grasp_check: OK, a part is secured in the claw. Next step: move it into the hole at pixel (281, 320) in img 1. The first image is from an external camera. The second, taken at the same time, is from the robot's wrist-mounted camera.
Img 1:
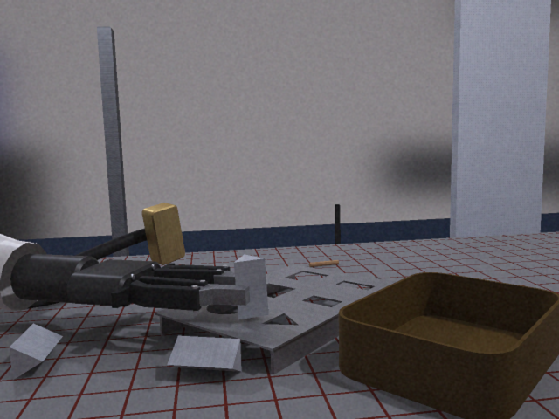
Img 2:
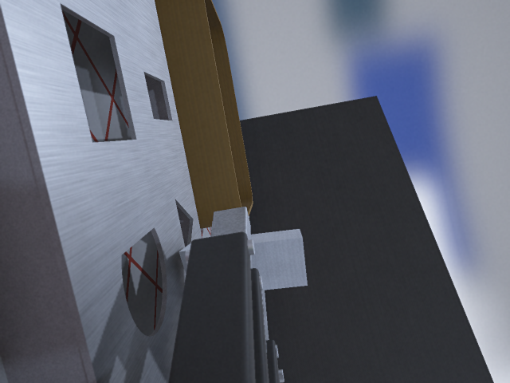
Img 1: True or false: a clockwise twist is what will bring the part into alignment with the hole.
True
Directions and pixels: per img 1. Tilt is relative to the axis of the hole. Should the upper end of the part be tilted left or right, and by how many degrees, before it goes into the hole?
Right, 2.3 degrees
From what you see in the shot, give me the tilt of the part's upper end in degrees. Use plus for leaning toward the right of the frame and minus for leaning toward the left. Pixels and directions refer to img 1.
-2.3°
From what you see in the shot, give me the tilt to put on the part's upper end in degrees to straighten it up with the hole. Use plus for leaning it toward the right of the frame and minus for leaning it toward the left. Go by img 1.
2.3°
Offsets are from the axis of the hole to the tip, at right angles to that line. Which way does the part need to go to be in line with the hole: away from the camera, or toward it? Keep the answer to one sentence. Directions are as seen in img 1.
It needs to go toward the camera.
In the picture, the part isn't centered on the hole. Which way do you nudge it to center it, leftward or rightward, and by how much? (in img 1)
Rightward, 24 mm
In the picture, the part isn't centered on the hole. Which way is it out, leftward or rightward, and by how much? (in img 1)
Leftward, 24 mm
